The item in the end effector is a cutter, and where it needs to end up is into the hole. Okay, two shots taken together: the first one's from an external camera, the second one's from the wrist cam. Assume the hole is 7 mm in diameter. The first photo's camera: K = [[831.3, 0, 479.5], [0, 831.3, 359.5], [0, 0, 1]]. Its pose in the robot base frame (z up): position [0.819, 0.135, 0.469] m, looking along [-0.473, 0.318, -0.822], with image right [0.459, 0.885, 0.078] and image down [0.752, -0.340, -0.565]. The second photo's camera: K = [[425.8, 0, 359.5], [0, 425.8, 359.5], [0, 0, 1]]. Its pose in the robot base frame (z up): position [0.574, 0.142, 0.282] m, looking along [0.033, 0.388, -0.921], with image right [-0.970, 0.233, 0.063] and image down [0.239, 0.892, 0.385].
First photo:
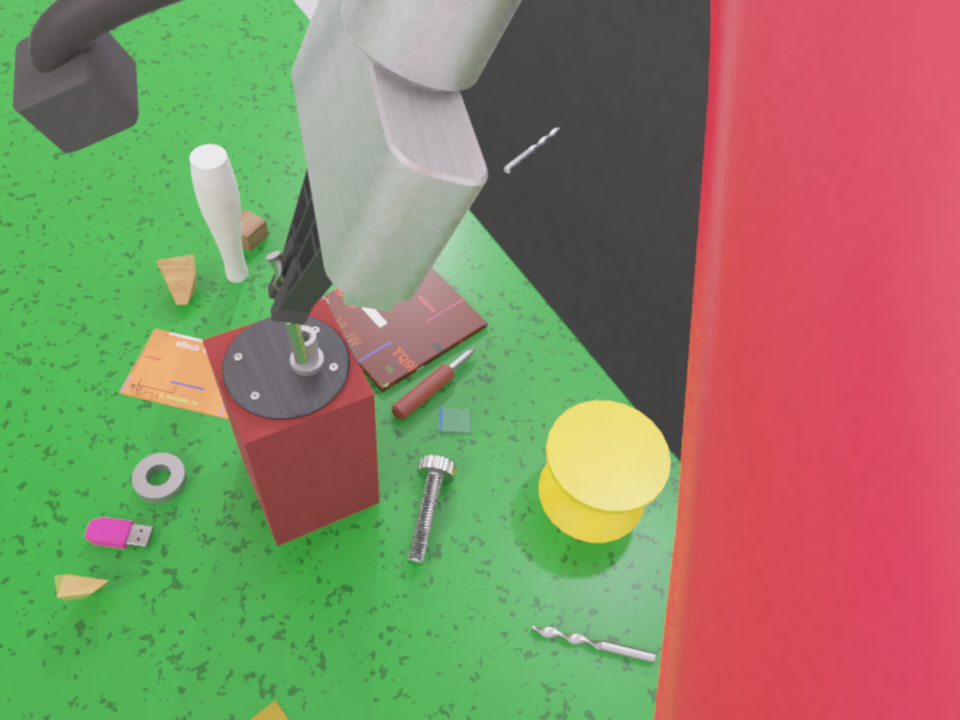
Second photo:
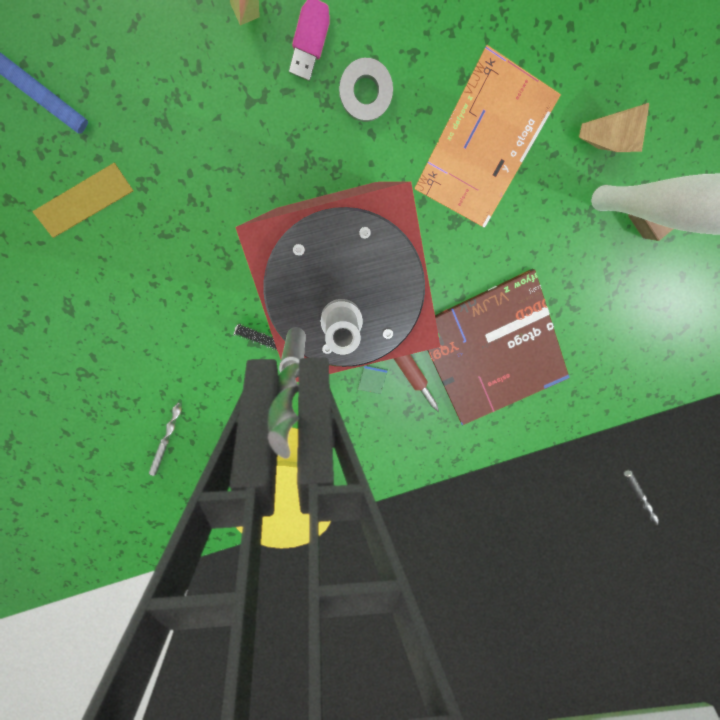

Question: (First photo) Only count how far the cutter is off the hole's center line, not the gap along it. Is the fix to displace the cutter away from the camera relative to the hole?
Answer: Yes

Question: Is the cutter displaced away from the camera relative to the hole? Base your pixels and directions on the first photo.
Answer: No

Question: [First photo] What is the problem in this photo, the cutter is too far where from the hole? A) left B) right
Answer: A

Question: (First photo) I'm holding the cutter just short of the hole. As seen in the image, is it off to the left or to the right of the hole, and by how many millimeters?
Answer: To the left, 2 mm

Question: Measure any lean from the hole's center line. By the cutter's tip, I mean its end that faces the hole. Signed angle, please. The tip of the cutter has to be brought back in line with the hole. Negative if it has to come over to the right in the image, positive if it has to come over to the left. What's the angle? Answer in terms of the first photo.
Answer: 3°

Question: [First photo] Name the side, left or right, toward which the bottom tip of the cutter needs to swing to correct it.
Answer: left

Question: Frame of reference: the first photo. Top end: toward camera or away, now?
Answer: away

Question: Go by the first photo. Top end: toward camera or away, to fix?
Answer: toward
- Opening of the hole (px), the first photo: (303, 335)
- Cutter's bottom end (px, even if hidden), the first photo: (302, 360)
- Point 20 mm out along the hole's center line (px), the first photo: (298, 310)
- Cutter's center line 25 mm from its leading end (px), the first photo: (293, 327)
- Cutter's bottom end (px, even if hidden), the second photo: (296, 335)
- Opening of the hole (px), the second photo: (342, 338)
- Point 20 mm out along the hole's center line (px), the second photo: (344, 360)
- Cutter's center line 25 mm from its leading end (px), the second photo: (292, 360)
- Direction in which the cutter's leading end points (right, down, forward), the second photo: [-0.10, -0.33, 0.94]
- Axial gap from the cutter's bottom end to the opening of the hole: 3 mm
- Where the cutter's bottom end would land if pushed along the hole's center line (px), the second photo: (296, 333)
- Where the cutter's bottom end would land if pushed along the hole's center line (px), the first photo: (302, 363)

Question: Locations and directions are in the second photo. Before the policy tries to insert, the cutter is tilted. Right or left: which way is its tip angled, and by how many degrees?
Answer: Left, 2 degrees

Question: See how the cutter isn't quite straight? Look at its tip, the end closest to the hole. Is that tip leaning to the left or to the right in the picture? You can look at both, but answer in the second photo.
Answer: Left

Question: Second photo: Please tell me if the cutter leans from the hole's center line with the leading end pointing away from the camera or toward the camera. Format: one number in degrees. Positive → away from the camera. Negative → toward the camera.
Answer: 3

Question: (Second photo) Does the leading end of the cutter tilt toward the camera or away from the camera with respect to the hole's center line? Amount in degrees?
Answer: Away, 3°
